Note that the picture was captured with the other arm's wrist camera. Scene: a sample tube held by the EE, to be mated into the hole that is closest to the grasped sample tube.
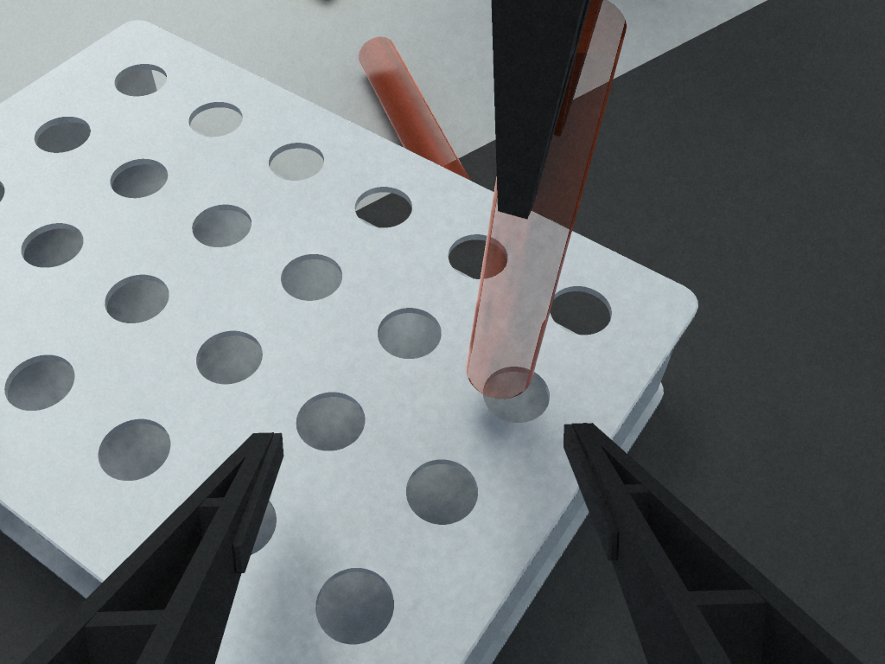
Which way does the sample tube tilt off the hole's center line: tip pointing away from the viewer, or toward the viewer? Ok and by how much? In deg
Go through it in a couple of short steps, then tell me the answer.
If it were straight, the sample tube would be seen about 35° from end-on
It's seen about 34° from end-on
Its top leans 35 - 34 = 1° toward the viewer, so its tip points away from the viewer
Final answer: away, 1 deg
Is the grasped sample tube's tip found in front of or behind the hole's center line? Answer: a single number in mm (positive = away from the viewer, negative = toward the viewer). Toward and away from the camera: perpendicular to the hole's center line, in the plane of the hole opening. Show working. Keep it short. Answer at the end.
Tip at (498, 373), hole at (516, 394)
Gap along the axis ≈ 11.6 mm
Pushed straight in, it lands at (494, 405)
Its miss has a component of 14.9 px toward the viewer
Scale that way ≈ 4.15 px/mm
Offset = 14.9 / 4.15 = 3.6 mm
Final answer: -3.6
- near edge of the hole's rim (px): (512, 422)
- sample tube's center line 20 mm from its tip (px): (512, 309)
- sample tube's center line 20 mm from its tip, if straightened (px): (507, 308)
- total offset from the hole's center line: 5.4 mm
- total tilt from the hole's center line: 3 deg
